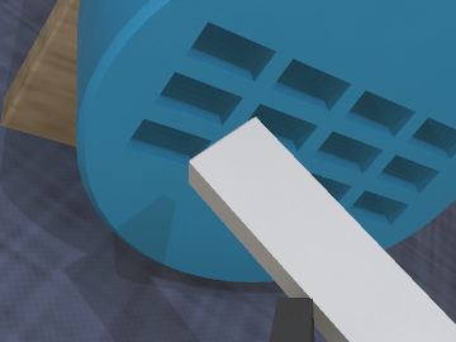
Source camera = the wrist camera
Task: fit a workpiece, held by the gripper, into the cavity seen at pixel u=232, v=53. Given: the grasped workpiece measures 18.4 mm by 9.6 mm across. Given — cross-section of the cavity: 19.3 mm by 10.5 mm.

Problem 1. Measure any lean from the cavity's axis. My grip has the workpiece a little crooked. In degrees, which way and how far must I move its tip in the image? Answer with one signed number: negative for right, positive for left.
-26.0°
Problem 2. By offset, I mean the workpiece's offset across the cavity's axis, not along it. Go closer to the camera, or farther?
Closer.
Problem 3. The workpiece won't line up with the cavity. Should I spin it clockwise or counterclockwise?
Spin it 35.5° clockwise.
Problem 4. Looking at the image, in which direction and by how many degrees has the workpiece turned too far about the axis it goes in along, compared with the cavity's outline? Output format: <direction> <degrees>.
counterclockwise 35.5
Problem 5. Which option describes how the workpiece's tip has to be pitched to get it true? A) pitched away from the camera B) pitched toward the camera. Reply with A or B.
A
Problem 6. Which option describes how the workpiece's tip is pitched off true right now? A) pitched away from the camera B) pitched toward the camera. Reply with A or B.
B
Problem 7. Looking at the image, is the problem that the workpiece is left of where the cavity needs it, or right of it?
It's left of it.
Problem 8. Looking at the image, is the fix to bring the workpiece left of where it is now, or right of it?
The fix is to bring it right.
